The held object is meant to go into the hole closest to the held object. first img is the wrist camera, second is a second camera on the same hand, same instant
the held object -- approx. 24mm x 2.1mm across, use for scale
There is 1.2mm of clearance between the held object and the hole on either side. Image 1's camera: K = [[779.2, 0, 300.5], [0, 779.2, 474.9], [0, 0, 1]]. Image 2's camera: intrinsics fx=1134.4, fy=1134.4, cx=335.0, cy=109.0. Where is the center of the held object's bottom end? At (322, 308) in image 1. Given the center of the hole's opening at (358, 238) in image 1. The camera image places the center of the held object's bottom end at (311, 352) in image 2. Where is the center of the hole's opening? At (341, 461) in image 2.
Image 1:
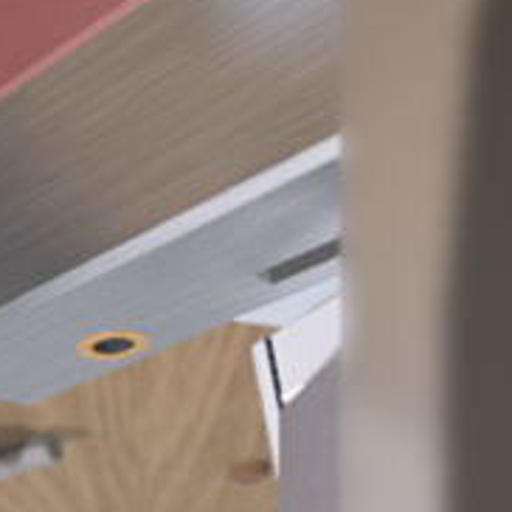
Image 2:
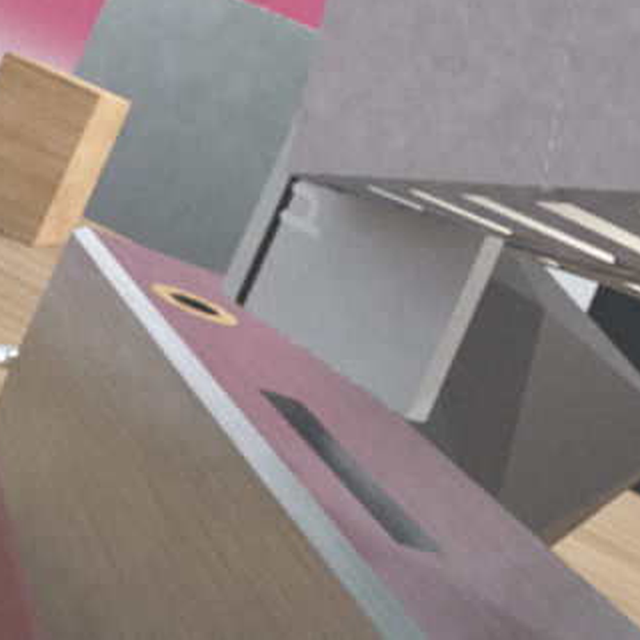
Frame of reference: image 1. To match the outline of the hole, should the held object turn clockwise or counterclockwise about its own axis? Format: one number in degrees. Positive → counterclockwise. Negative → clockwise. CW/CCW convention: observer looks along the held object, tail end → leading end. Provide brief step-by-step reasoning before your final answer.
Across its leading end, its midline runs from (257, 346) to (399, 262)
Matched to the hole, that would run from (240, 341) to (414, 271)
So it's rolled about 17° counterclockwise
So: -17

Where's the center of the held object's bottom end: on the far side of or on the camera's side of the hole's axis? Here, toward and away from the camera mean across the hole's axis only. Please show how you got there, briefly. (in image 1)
Image 1: leading end at (322, 308), hole at (358, 238)
Image 2: leading end at (311, 352), hole at (341, 461)
Let g be the gap along the axis, d the offset away from image 1's camera, and s the offset to the right in image 1
s ≈ -5.9 mm
In image 1 it looks 6.8 mm out along the axis: 0.89 g + 0.45 d + 0.02 s = 6.8
In image 2 it looks -5.5 mm across the axis (right is positive): -0.98 d + 0.22 s = -5.5
Solving: g = 5.6 mm, d = 4.3 mm
So: far side

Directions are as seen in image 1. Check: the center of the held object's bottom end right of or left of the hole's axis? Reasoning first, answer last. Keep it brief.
Leading end at (322, 308), hole at (358, 238)
Gap along the axis ≈ 5.5 mm
Pushed straight in, it lands at (313, 266)
Its miss has a component of 50.4 px left
Scale that way ≈ 8.47 px/mm
Offset = 50.4 / 8.47 = 6.0 mm
So: left

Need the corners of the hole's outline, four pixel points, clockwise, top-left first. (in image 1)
(253, 274), (461, 182), (473, 198), (272, 285)

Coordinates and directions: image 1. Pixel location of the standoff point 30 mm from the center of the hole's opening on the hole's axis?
(416, 488)

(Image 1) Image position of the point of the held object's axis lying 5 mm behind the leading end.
(330, 347)

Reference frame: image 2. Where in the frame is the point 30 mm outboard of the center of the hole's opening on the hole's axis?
(504, 90)

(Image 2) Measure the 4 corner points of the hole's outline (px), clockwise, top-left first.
(255, 386), (299, 400), (452, 559), (397, 544)

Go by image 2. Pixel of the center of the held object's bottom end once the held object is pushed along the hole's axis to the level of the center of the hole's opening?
(283, 416)
